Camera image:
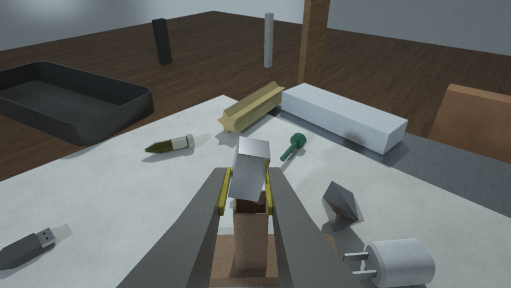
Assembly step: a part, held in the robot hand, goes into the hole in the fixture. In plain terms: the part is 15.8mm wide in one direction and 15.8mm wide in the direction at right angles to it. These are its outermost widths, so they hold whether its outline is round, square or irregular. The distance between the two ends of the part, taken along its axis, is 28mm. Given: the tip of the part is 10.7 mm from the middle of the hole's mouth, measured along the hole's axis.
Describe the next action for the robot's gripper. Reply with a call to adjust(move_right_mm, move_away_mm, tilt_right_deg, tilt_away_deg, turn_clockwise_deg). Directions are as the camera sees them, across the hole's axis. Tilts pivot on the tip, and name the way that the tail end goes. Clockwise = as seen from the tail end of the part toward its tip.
adjust(4.2, 1.7, -12, 0, 0)

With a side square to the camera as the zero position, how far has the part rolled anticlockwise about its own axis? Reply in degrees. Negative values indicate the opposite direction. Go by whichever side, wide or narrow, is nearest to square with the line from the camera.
9
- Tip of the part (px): [243, 189]
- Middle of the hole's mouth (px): [250, 201]
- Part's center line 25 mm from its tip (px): [252, 152]
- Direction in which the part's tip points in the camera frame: [-0.22, 0.81, 0.54]
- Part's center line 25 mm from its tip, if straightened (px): [241, 151]
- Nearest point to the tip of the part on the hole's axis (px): [250, 187]
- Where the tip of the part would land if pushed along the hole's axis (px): [243, 204]
